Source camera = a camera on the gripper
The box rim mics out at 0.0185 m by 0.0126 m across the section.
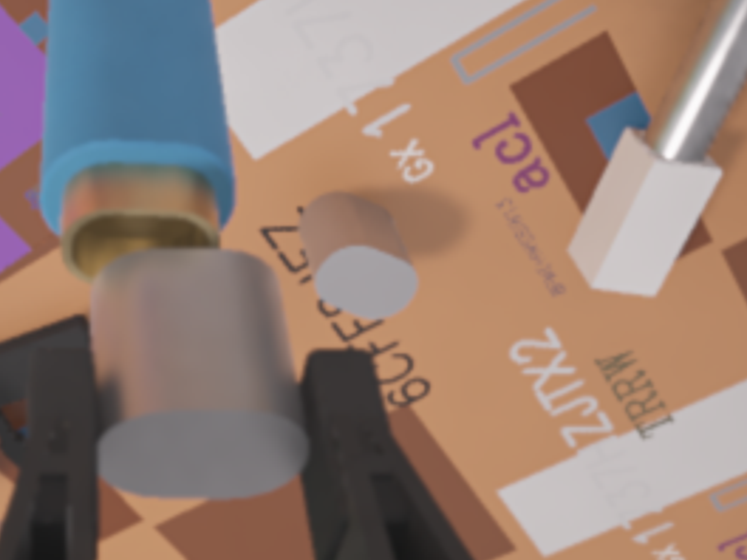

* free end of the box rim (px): (140, 250)
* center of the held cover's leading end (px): (184, 294)
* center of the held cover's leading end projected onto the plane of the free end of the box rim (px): (183, 291)
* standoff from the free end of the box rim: 0.6 mm

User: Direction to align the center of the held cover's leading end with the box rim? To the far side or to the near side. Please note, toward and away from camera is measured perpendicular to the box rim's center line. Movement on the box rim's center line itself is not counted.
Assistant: near side

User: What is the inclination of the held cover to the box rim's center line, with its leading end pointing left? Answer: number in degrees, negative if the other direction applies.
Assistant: 1
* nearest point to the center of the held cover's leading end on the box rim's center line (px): (140, 254)
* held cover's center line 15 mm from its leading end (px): (195, 396)
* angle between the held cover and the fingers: 0 deg
